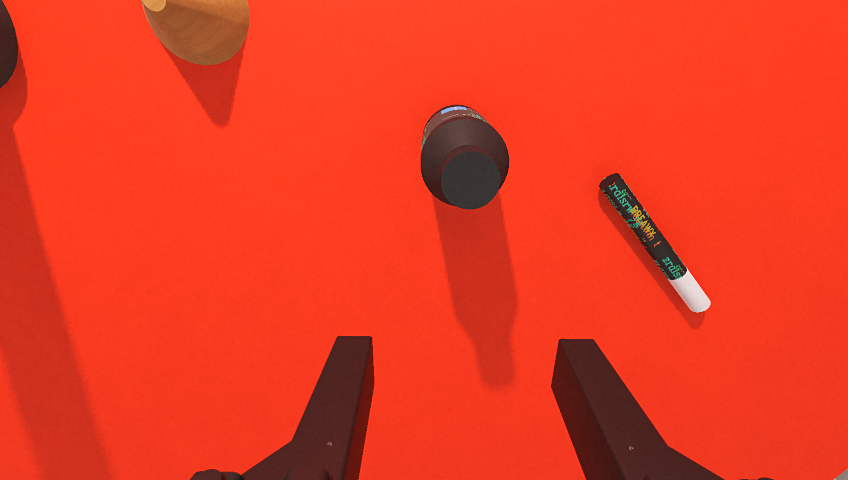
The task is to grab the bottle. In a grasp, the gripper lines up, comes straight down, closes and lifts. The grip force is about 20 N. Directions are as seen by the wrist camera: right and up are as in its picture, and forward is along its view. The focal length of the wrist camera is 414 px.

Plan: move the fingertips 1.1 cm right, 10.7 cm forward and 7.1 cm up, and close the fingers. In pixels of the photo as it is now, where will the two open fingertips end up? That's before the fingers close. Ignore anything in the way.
[421, 161] and [510, 162]

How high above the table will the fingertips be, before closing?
9.2 cm

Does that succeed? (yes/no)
yes

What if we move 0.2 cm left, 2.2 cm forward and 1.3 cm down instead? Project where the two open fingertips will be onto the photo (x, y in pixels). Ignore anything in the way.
[376, 381] and [526, 383]
